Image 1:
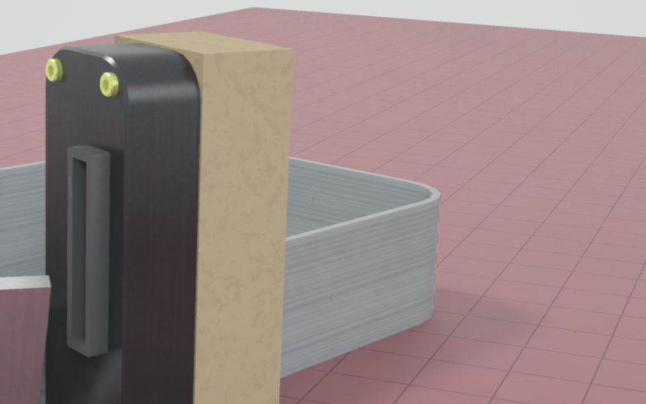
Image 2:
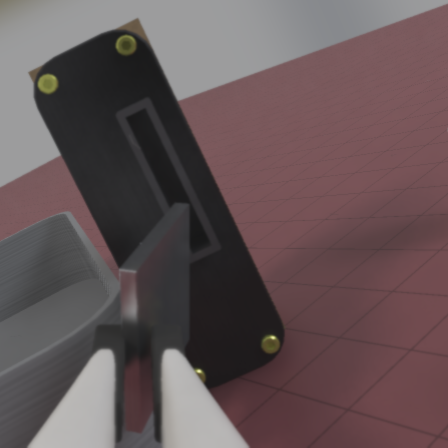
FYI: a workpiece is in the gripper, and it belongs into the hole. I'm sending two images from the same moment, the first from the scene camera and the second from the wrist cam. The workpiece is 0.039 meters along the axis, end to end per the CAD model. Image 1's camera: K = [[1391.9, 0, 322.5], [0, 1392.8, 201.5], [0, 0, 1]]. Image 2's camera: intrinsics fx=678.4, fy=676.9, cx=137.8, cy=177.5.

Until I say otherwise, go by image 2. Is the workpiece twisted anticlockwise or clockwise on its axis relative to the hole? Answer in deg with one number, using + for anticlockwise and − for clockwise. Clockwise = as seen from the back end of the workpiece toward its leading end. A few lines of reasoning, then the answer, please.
Across its leading end, its midline runs from (176, 271) to (189, 273)
Matched to the hole, that would run from (176, 274) to (188, 270)
So it's rolled about 26° clockwise
Answer: -26

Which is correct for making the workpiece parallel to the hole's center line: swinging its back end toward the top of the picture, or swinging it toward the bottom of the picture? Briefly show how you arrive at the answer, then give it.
Leading end at (182, 272)
30 mm back along its center line: (144, 332)
If it were straight, that would be at (191, 315)
The difference has a component of 20.3 px toward the bottom of the picture
At about 4.56 px/mm, that's 20.3 / 4.56 = 4.5 mm
Its back end leans asin(4.5 / 30) = 9° that way, so its leading end points toward the top of the picture
Answer: up

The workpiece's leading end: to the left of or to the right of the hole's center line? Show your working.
Leading end at (182, 272), hole at (169, 182)
Gap along the axis ≈ 4.3 mm
Pushed straight in, it lands at (181, 267)
Its miss has a component of 13.2 px to the right
Scale that way ≈ 3.95 px/mm
Offset = 13.2 / 3.95 = 3.3 mm
Answer: right

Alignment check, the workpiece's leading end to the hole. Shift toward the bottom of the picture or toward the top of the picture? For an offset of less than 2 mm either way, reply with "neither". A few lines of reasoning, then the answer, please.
Leading end at (182, 272), hole at (169, 182)
Gap along the axis ≈ 4.3 mm
Pushed straight in, it lands at (181, 267)
Its miss has a component of 84.9 px toward the bottom of the picture
Scale that way ≈ 3.84 px/mm
Offset = 84.9 / 3.84 = 22.1 mm
Answer: up
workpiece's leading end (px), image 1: (44, 346)
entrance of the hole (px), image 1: (79, 252)
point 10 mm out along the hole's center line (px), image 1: (35, 259)
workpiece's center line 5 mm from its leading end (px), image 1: (19, 347)
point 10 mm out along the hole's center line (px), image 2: (171, 189)
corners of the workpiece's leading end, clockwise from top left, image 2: (175, 202), (189, 203), (189, 338), (176, 336)
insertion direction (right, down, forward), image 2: [0.00, -0.16, 0.99]
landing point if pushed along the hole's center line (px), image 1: (62, 342)
